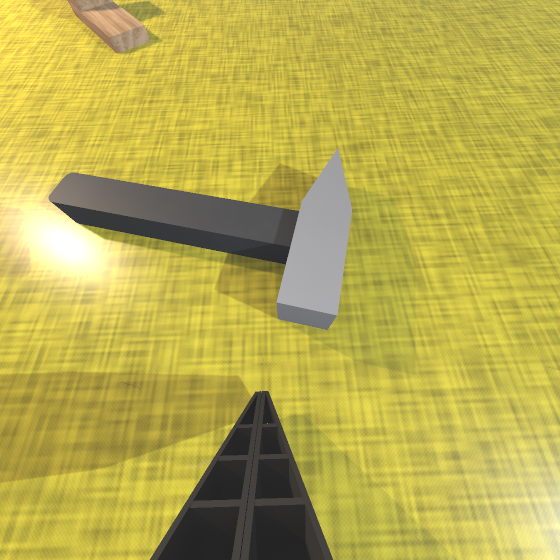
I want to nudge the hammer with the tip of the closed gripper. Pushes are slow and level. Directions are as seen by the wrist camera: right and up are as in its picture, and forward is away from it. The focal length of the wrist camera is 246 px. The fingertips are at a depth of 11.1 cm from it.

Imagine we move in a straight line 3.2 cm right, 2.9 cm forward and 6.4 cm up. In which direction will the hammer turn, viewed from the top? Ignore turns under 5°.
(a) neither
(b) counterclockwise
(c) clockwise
b

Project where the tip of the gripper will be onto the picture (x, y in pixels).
(322, 266)

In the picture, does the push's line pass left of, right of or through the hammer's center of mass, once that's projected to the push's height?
Right of it

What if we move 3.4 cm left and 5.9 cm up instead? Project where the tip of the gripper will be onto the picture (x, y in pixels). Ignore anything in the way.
(187, 274)

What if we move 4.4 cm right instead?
(360, 405)
